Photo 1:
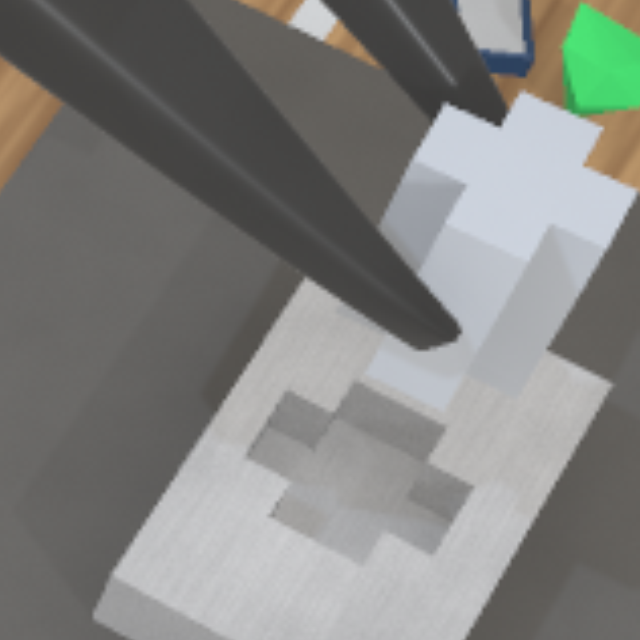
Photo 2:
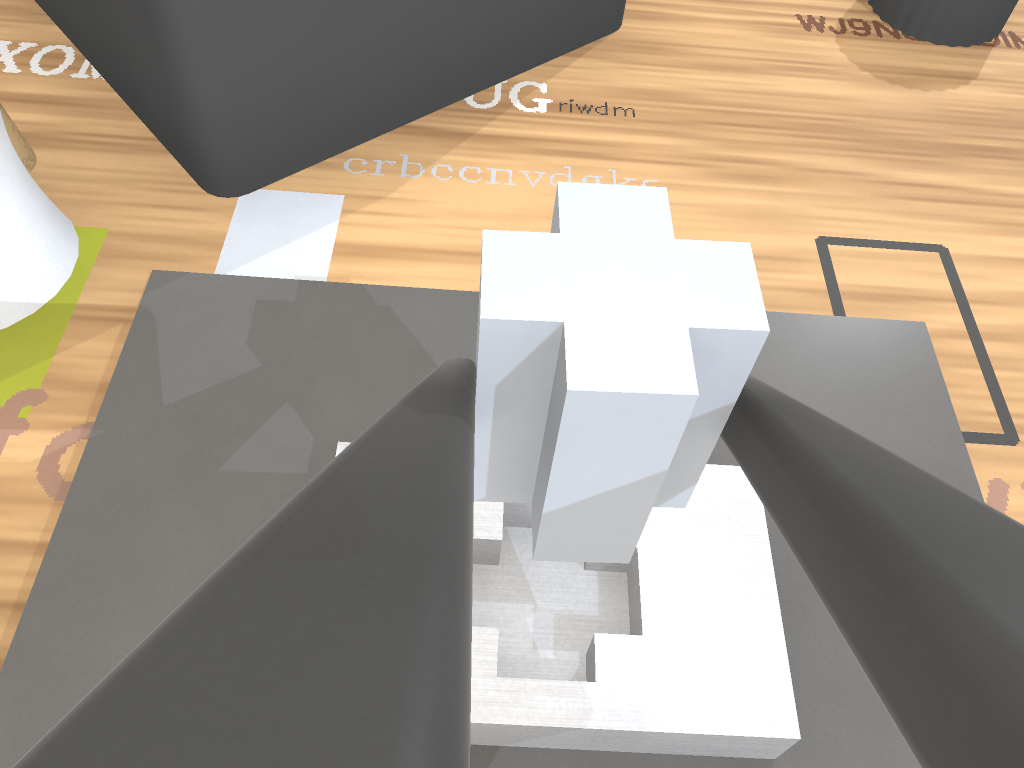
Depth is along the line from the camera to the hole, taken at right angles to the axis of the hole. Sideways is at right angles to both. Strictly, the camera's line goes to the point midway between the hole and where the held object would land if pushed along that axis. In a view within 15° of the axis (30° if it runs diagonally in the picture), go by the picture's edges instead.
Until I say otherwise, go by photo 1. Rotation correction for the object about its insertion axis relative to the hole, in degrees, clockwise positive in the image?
+1.7

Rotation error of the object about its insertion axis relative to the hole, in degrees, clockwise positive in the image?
-1.7
